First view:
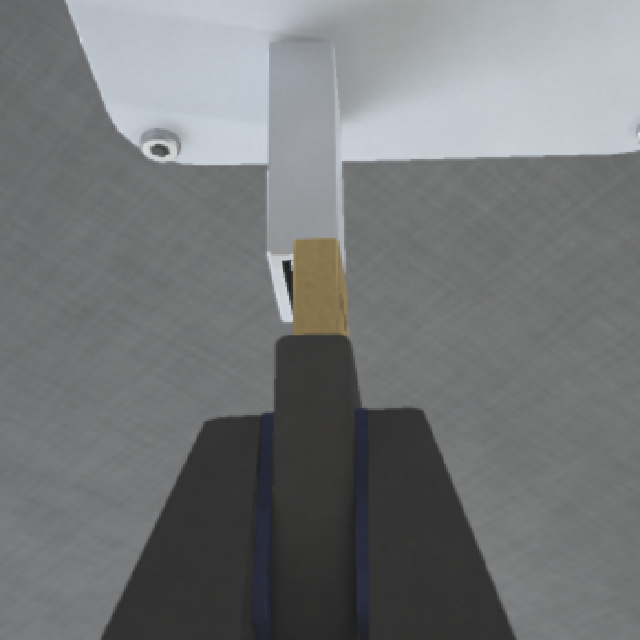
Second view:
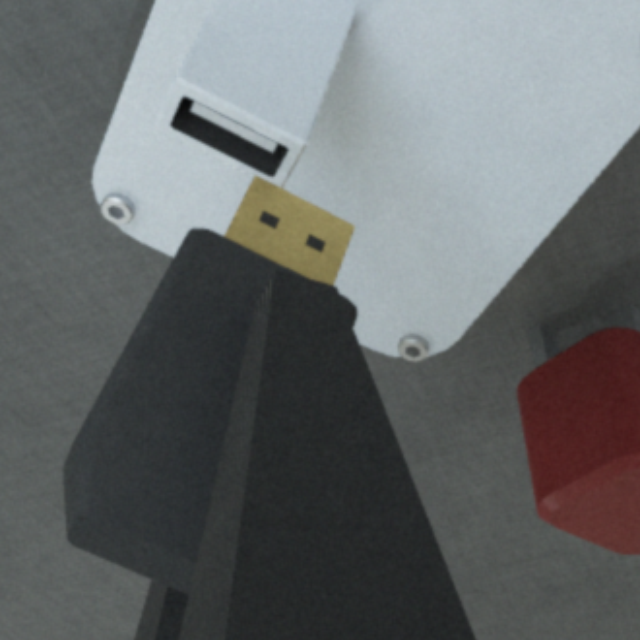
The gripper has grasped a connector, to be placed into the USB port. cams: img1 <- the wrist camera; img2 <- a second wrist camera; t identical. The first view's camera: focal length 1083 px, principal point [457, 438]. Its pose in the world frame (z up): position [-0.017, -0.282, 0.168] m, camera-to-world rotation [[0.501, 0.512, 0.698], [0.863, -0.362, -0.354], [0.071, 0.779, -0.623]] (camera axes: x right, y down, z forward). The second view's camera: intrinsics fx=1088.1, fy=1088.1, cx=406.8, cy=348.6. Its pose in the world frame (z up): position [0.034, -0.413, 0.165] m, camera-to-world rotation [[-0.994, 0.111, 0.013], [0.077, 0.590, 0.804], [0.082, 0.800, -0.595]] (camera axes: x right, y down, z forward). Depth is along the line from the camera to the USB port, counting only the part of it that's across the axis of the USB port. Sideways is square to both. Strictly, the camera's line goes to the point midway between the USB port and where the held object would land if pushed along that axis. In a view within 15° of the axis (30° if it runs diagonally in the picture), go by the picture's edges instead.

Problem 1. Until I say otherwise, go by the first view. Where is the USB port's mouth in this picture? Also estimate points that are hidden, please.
[308, 289]

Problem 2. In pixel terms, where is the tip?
[321, 267]

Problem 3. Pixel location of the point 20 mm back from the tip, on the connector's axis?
[321, 446]

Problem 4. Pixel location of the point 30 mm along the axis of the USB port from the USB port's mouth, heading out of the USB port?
[311, 540]

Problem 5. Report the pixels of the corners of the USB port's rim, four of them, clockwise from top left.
[281, 260], [325, 258], [333, 316], [292, 317]

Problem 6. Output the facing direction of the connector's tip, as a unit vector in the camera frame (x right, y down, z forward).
[-0.04, -0.93, 0.35]

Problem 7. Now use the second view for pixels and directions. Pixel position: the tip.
[298, 213]

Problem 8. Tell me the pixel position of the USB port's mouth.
[229, 137]

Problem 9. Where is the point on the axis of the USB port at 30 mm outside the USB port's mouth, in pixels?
[139, 337]

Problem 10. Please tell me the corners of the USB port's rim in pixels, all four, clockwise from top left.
[182, 94], [290, 148], [273, 178], [168, 126]

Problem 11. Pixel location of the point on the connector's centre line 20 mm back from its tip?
[244, 338]

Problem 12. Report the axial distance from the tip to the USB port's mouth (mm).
3.5

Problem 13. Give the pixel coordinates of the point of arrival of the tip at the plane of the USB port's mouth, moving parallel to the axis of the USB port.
[305, 193]

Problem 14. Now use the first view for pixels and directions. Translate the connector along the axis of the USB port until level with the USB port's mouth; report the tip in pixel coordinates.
[321, 238]

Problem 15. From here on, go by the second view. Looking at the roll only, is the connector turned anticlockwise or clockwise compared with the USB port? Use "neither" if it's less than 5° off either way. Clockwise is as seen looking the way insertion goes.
neither

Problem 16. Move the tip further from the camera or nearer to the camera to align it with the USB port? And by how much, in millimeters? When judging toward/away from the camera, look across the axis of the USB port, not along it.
3.0 mm nearer

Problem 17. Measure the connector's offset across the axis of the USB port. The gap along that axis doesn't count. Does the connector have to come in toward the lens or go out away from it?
in

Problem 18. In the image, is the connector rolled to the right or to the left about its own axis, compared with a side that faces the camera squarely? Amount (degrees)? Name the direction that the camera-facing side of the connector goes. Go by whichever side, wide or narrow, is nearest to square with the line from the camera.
4° right

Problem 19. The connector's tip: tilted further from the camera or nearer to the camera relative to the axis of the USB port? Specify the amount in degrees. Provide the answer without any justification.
1° further

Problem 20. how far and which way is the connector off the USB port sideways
9.8 mm right

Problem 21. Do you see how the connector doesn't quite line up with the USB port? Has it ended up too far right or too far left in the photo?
It's ended up too far right.

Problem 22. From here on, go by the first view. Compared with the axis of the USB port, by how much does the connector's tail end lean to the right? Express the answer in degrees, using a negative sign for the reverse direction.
-1
